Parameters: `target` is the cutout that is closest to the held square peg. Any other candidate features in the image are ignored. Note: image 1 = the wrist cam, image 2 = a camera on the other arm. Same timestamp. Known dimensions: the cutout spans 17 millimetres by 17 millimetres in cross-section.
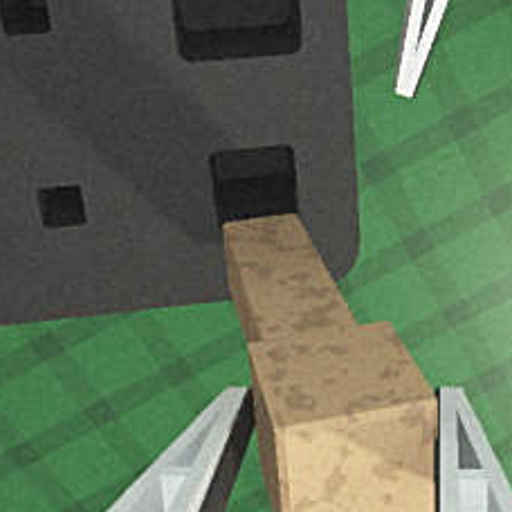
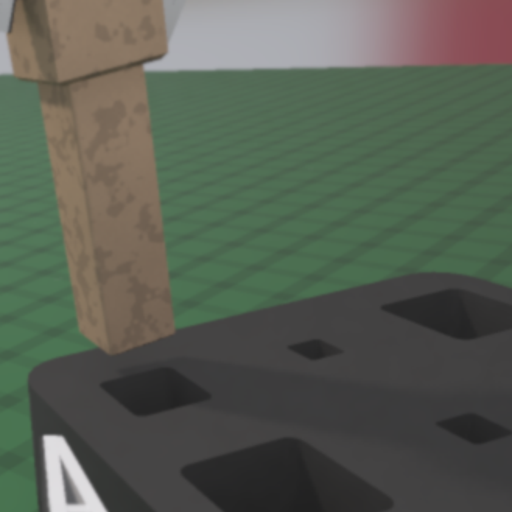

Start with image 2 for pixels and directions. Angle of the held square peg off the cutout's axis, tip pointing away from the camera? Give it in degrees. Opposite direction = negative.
3
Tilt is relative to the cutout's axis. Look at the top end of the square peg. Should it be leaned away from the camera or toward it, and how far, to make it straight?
Away from the camera, 3 degrees
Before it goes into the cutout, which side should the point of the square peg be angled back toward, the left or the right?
It should be angled back toward the left.
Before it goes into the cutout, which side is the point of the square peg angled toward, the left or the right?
It's angled toward the right.
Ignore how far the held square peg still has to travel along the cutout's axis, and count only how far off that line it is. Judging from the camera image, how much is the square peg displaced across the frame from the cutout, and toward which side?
5.2 mm toward the left
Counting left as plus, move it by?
-5.2 mm
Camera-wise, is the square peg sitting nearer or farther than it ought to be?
farther
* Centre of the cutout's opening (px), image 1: (255, 187)
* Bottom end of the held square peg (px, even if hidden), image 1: (263, 251)
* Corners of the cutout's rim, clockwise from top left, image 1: (208, 151), (293, 143), (300, 222), (217, 230)
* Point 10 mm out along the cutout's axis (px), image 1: (257, 205)
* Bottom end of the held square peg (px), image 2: (126, 333)
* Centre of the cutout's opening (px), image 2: (154, 390)
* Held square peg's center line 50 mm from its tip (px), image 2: (91, 91)
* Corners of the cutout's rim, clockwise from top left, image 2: (96, 383), (168, 365), (216, 397), (137, 418)
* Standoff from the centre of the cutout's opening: 8.5 mm
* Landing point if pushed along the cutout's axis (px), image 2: (127, 371)
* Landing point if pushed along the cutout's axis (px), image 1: (260, 235)
